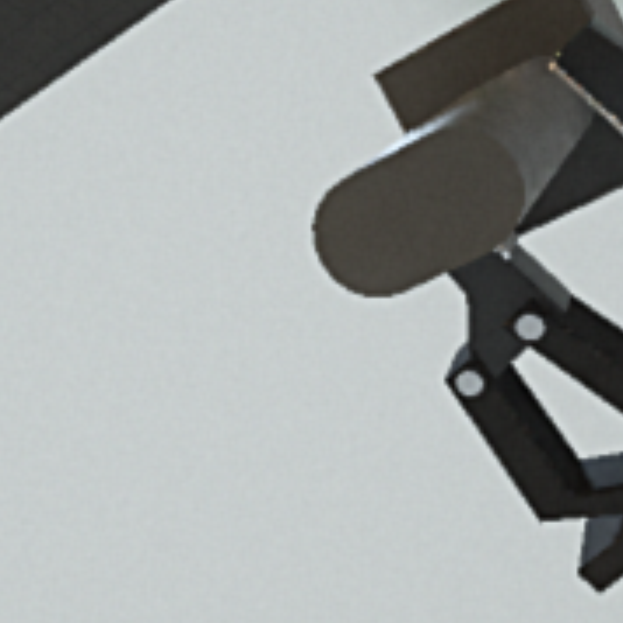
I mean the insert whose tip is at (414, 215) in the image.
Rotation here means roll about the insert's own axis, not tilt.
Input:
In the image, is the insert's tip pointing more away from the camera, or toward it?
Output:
Toward

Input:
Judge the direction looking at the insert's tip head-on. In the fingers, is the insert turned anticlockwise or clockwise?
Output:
Clockwise

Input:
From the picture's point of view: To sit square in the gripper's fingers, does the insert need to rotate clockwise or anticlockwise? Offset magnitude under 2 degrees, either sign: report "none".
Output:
Anticlockwise

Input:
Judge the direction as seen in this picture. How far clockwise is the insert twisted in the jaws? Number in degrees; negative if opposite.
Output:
18

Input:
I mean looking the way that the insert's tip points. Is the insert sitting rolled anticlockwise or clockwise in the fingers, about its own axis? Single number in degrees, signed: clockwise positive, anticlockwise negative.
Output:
-18
